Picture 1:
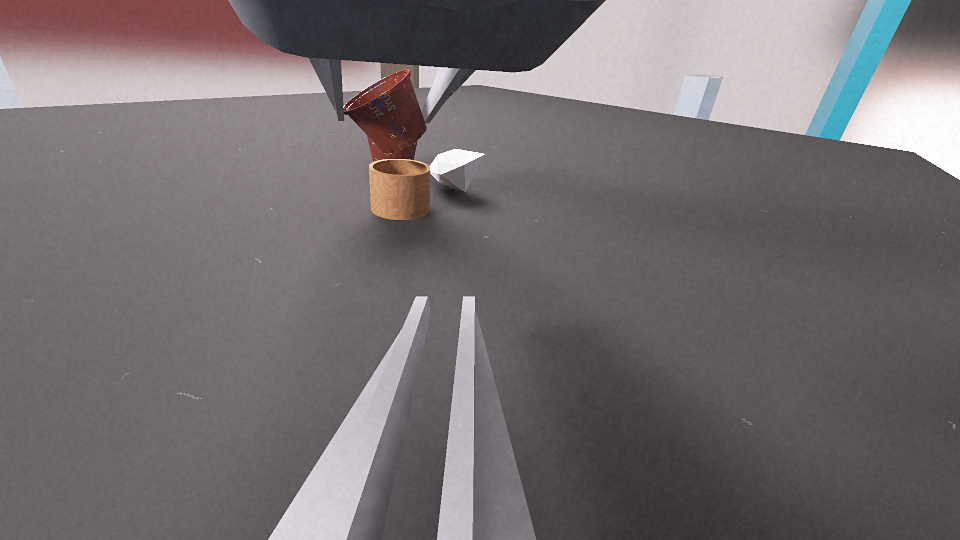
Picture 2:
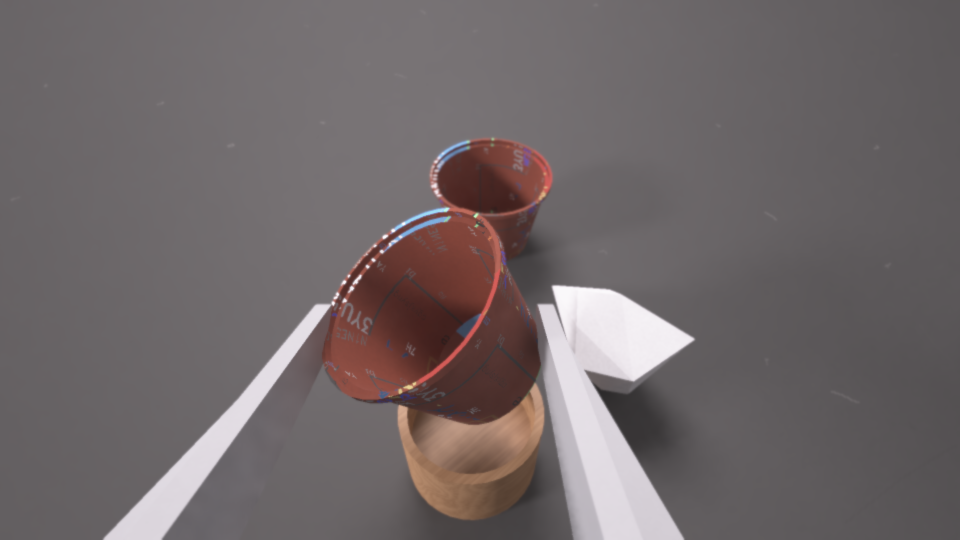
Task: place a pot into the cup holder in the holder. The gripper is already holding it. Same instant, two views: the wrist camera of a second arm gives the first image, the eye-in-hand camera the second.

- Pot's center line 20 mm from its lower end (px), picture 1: (388, 112)
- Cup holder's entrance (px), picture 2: (471, 409)
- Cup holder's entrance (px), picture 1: (400, 166)

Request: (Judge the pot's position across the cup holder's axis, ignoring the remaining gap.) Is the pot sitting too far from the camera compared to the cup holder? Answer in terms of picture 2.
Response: Yes

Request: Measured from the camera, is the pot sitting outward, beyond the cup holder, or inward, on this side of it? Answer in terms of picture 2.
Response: Outward
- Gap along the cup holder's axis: 16.9 mm
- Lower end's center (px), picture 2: (486, 363)
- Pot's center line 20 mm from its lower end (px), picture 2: (443, 326)

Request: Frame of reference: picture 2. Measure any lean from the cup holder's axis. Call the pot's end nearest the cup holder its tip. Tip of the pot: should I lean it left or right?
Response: Left.

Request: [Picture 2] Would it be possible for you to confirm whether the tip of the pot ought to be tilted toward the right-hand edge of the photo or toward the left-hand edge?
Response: It ought to be tilted toward the left-hand edge.
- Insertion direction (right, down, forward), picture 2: [0.00, 0.66, 0.75]

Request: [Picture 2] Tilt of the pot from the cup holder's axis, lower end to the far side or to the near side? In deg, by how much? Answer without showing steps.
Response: 1° to the far side

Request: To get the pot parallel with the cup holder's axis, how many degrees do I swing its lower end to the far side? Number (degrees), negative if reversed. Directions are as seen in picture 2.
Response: -1
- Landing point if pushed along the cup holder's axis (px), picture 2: (485, 393)
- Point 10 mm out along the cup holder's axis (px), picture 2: (470, 392)
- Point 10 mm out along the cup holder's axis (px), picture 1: (399, 151)
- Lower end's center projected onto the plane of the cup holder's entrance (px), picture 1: (405, 164)
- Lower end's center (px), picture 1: (405, 139)
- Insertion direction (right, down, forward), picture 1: [-0.08, 0.87, 0.49]
